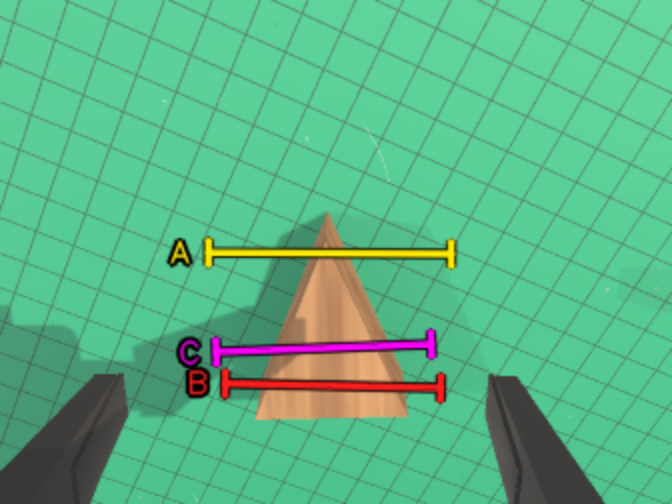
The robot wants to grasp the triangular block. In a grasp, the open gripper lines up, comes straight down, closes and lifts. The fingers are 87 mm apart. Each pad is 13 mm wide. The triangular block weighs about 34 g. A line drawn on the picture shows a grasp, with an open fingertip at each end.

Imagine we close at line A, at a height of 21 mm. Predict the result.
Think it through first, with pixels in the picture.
Open fingertips: (208, 252) and (451, 253)
Way in: clear.
The fingers overlap it by 3 mm from their tips.
Width at the pads: 9 mm
Once gripped, the pads press on it about 20° from head-on.
Weight: about 34 g
Center of mass: (330, 342), 44 mm horizontally from the middle of where it's gripped
The pads can hold that.
Answer: It's held firmly, and lifts cleanly.
